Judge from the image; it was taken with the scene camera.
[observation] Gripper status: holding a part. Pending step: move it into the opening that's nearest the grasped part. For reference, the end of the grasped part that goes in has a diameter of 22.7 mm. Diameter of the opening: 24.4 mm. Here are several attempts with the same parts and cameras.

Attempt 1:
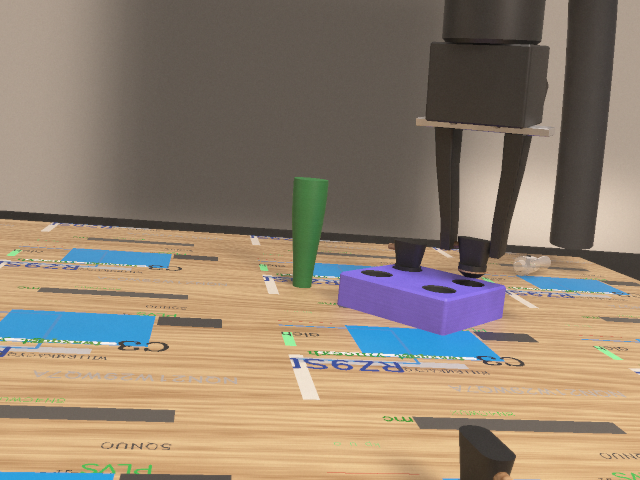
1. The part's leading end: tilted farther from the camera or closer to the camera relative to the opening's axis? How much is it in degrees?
0 deg

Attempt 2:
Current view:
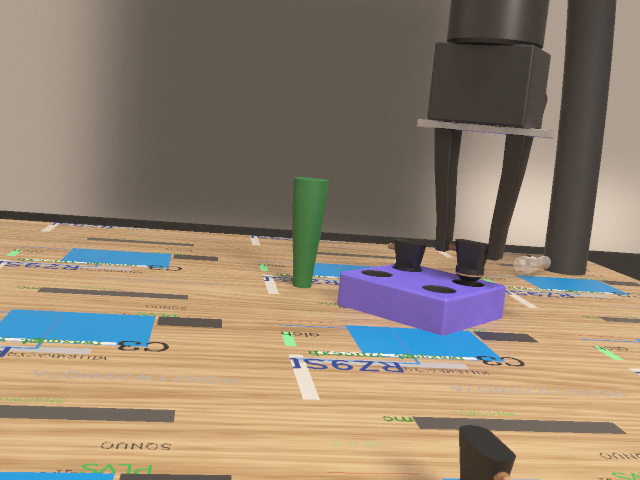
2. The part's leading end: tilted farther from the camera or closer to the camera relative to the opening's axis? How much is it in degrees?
0 deg

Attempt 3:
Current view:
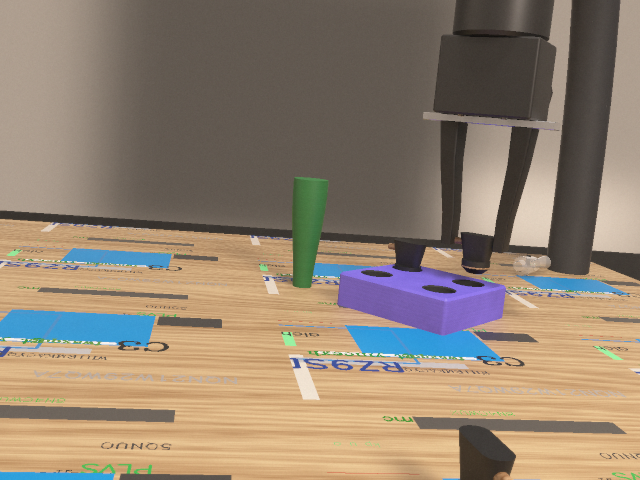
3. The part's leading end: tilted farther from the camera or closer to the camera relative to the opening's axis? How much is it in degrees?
0 deg

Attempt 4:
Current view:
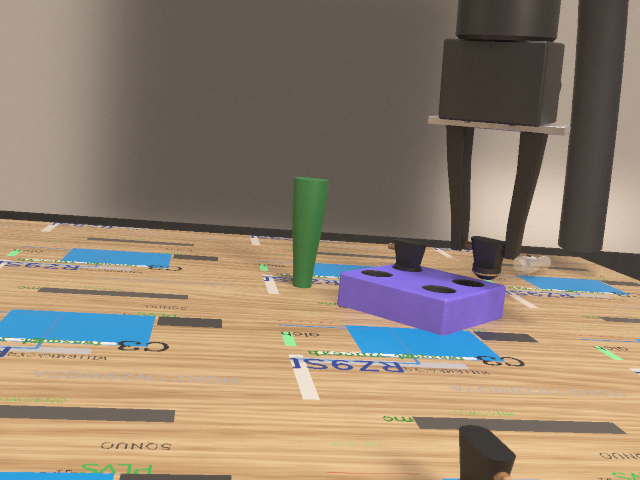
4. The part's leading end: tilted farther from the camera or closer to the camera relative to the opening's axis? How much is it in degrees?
6 deg farther

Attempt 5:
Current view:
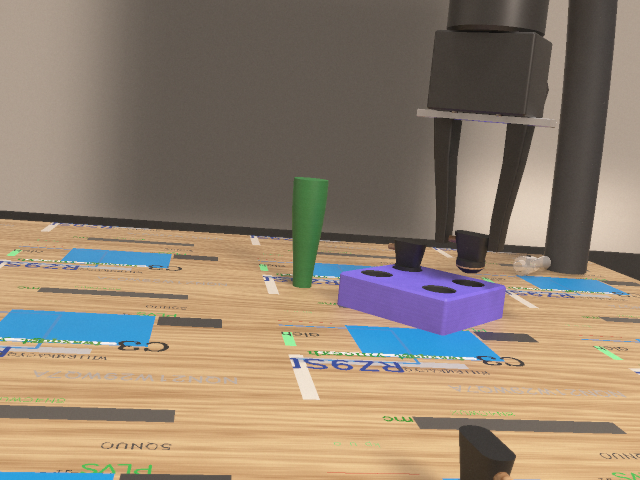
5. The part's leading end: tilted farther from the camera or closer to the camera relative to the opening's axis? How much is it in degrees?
4 deg farther

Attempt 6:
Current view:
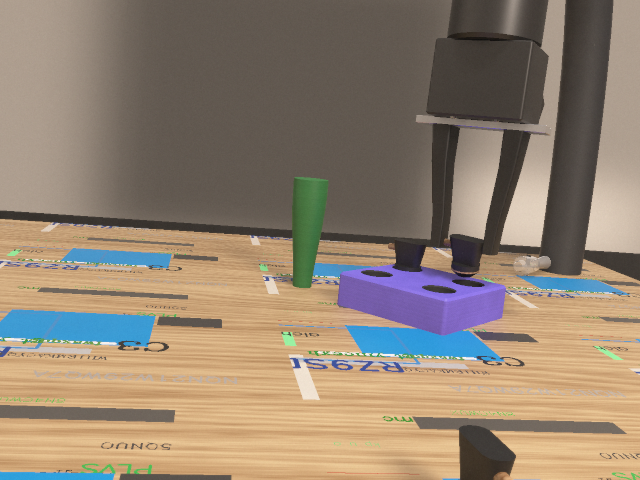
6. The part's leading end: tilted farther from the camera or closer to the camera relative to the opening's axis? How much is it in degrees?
8 deg farther

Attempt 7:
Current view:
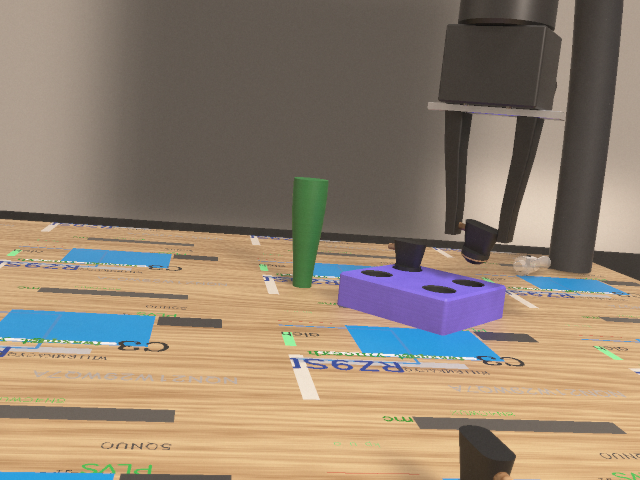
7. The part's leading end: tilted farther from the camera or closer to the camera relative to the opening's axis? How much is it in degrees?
12 deg farther

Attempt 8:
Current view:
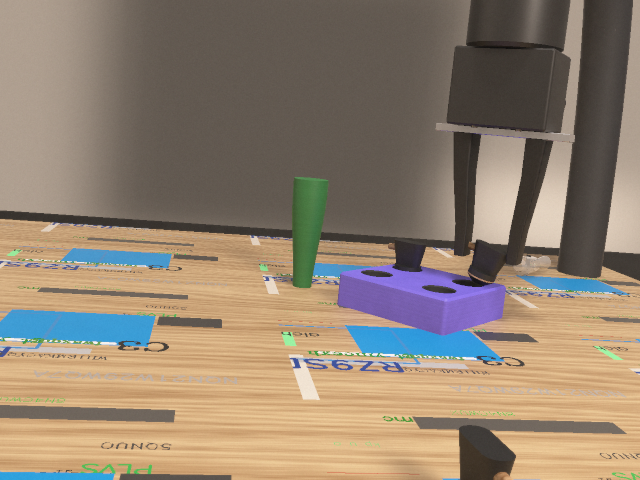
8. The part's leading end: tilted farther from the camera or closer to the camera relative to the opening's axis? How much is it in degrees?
4 deg farther
